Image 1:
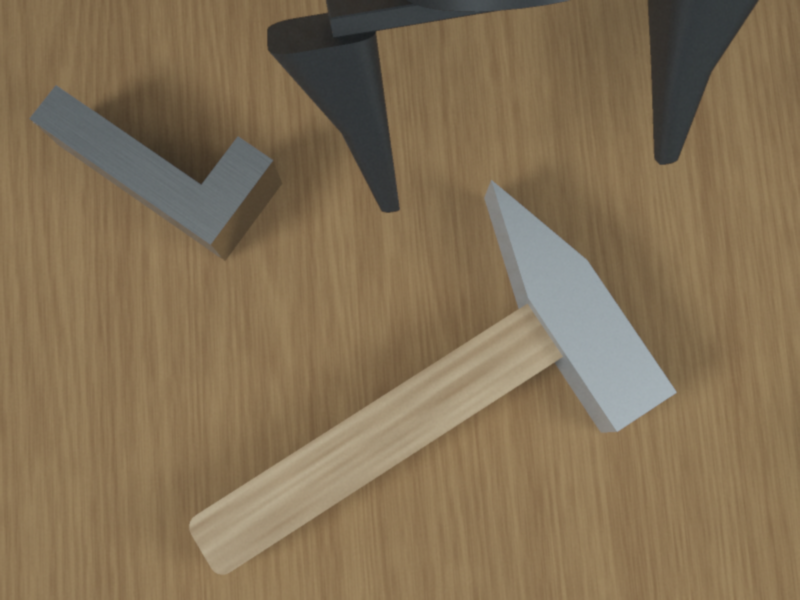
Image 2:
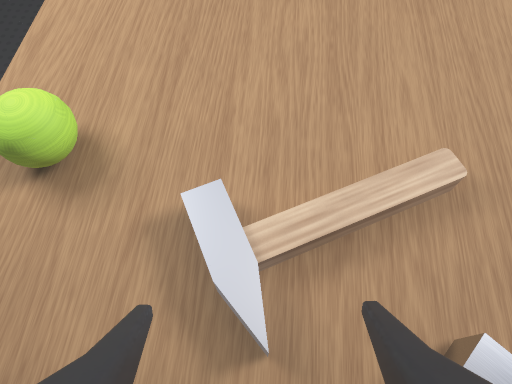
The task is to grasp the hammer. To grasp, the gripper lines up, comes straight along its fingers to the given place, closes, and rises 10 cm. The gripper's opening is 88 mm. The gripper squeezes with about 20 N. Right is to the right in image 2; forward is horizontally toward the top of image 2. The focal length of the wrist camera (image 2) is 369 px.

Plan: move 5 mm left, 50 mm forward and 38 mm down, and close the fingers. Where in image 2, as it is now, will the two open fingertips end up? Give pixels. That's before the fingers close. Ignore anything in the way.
(171, 231) and (324, 229)

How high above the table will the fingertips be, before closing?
29 mm

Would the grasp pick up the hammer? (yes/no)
no

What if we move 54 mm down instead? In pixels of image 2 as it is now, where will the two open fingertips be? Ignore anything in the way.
(177, 328) and (337, 325)
